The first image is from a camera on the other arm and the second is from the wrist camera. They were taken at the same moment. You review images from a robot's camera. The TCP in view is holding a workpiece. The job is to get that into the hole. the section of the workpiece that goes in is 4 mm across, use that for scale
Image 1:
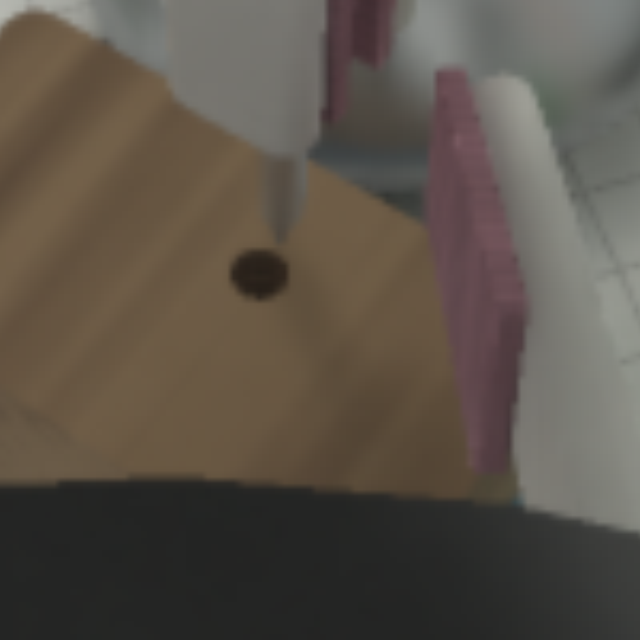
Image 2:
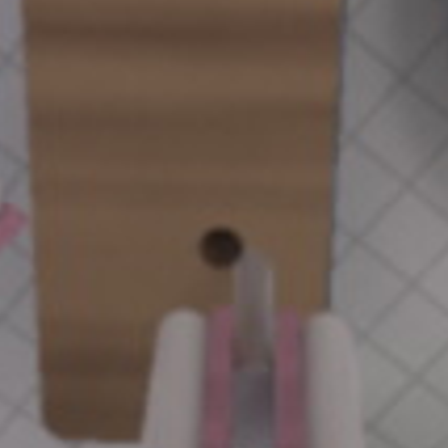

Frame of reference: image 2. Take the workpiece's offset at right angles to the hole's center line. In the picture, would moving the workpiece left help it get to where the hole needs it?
Yes
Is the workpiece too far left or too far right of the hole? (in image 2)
right
